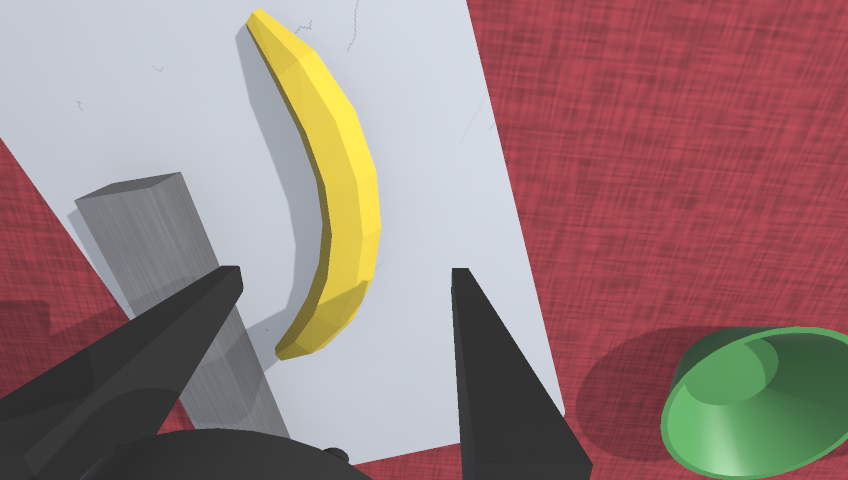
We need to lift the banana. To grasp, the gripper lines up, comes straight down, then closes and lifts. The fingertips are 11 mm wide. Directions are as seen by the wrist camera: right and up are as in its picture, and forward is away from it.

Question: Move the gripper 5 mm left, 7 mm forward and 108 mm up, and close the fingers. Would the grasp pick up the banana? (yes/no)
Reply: no

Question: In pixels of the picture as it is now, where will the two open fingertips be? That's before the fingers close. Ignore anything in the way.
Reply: (235, 10) and (437, 11)
